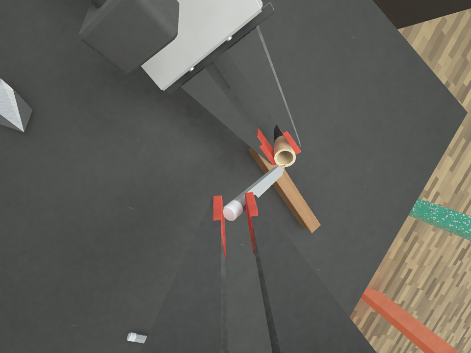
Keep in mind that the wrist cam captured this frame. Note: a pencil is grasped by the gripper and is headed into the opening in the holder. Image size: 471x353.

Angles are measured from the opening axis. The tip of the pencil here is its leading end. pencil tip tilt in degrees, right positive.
20.1
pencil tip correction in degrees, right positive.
-20.1
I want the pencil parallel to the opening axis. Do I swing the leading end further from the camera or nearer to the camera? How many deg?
16.3° nearer
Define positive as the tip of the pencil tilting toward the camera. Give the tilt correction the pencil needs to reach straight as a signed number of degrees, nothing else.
16.3
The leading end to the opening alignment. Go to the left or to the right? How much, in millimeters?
0.5 mm right
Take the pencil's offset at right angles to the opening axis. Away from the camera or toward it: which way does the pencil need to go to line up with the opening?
toward
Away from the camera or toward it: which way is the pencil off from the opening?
away
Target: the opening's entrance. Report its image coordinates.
(284, 158)
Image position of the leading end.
(284, 165)
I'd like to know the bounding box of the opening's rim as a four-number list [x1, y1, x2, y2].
[276, 151, 293, 164]
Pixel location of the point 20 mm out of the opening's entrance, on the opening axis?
(285, 170)
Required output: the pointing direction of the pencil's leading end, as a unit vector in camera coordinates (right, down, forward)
[0.49, -0.32, 0.81]
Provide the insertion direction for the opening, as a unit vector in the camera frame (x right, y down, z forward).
[0.12, -0.57, 0.81]
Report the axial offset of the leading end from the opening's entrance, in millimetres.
9.5
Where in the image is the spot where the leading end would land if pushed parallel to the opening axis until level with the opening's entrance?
(284, 159)
